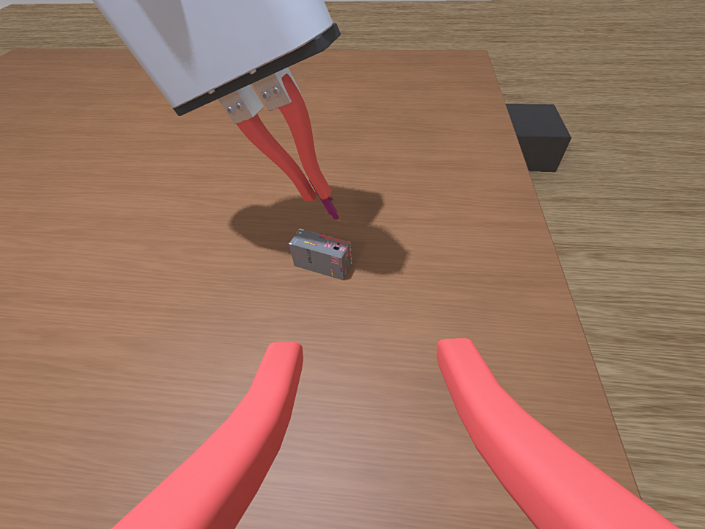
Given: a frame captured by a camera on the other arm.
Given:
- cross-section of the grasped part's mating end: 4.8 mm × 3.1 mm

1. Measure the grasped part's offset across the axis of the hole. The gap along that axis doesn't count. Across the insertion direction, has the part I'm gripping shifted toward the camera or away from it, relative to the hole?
It has shifted away from the camera.
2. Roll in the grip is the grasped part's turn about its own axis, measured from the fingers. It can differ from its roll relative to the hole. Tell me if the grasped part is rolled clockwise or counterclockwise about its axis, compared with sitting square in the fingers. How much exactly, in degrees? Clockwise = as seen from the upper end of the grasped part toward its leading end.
Unclear from this view: somewhere between 25 deg clockwise and 27 deg counterclockwise. A closer look or another angle would help.
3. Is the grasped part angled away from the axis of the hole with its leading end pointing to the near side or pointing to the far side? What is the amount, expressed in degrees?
11 deg to the near side
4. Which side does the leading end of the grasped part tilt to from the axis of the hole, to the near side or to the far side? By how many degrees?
11 deg to the near side
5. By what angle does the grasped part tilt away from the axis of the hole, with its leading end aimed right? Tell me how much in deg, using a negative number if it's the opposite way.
+22
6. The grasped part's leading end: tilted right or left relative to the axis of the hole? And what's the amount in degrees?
22 deg right
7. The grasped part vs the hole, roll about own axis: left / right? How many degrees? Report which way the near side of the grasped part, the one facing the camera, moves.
Hard to tell from this view: probably between 33 deg left and 20 deg right. A closer look or another angle would help.
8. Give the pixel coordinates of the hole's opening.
[336, 248]
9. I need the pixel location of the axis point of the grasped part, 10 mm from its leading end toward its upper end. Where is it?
[330, 208]
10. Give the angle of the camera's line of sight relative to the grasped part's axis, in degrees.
61
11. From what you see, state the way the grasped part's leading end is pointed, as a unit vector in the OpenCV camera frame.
[0.42, 0.69, 0.59]
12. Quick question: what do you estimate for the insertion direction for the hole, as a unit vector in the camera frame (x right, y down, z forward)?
[0.03, 0.65, 0.76]
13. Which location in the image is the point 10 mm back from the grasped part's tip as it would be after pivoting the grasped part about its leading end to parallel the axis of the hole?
[335, 208]
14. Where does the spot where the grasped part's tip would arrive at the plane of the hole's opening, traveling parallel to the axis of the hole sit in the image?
[338, 244]
